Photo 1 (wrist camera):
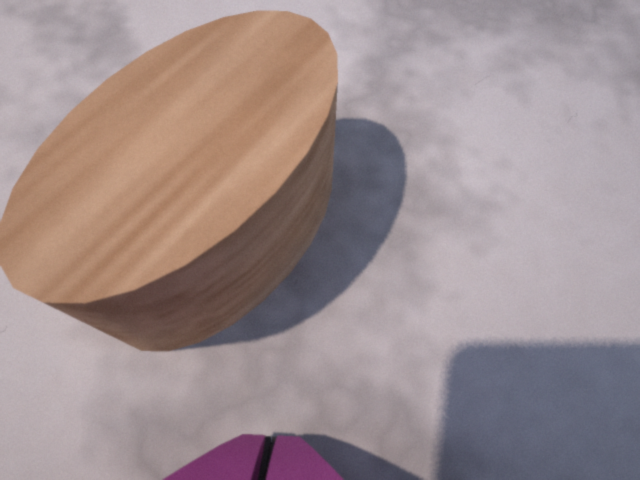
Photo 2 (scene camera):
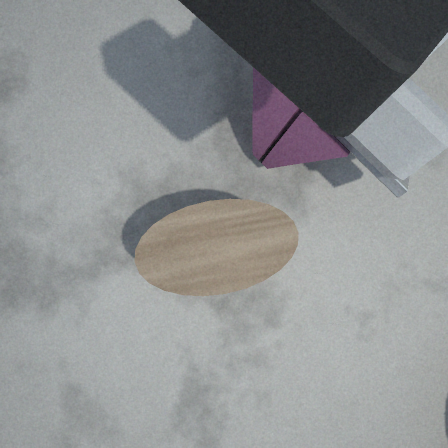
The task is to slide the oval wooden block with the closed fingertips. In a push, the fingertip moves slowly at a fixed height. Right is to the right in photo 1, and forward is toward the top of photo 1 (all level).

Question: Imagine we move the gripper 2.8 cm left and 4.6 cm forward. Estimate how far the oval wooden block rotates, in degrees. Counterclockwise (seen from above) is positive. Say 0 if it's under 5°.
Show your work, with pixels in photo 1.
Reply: The push goes from (271, 448) to (173, 256).
In photo 1, it goes mostly up.
The center of mass is at (210, 189). Projected to the push's height, it's at (222, 217).
The push's line passes left of the center of mass.
Pushing up, left of the center of mass, turns it clockwise.
Answer: -26
